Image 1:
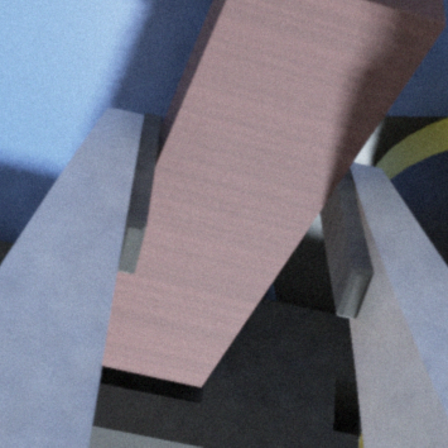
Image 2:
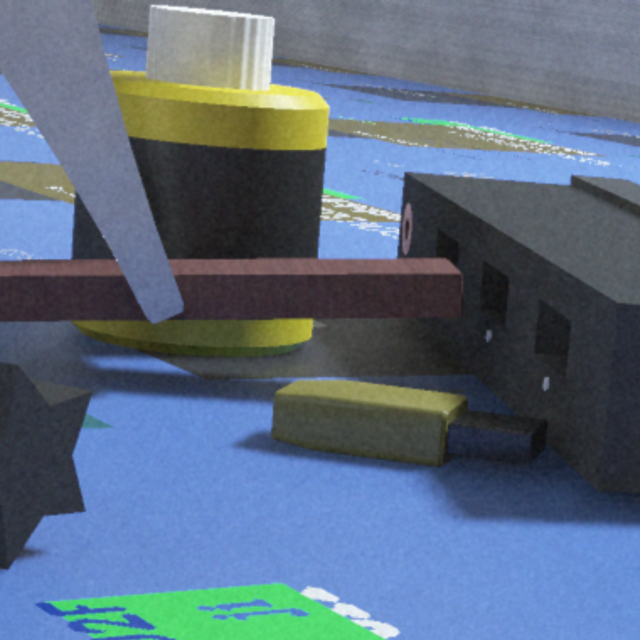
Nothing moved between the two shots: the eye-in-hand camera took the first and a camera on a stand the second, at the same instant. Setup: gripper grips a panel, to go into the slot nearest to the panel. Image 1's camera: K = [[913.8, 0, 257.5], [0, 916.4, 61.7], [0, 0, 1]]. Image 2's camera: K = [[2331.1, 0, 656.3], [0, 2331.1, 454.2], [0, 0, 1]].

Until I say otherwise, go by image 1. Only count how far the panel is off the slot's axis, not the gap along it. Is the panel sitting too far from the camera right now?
No

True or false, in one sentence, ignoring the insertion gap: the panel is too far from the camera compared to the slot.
False, it is not too far from the camera.

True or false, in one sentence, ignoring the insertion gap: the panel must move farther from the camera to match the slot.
True, it must move farther from the camera.

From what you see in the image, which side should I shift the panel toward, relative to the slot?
The right

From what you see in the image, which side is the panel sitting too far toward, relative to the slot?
The left

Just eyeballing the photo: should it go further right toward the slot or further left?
It should go further right.

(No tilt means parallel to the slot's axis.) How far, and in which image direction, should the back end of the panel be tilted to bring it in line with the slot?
2° to the left

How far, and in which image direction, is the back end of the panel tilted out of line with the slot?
2° to the right

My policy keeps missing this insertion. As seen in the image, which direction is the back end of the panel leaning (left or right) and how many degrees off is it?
Right, 2 degrees

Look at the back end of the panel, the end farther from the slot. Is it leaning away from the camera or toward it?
Away

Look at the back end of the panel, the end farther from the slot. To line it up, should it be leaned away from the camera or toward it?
Toward it
